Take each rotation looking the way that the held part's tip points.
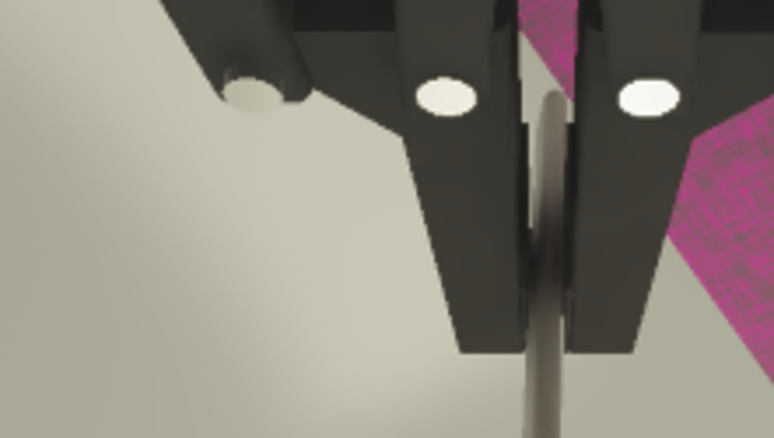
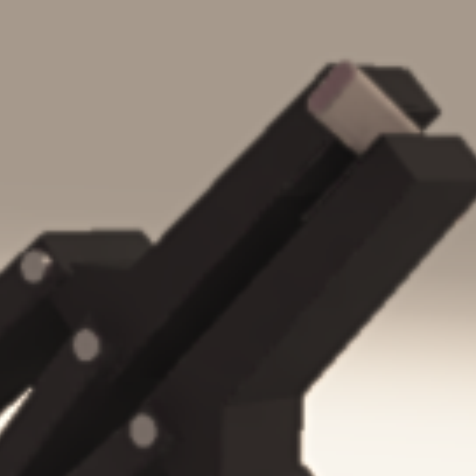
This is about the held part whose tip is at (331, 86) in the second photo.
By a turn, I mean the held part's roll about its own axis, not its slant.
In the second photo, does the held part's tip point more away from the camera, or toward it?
Toward
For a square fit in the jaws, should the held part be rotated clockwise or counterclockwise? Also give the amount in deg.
12.2° counterclockwise
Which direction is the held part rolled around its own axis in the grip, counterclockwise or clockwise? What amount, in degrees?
12.2° clockwise
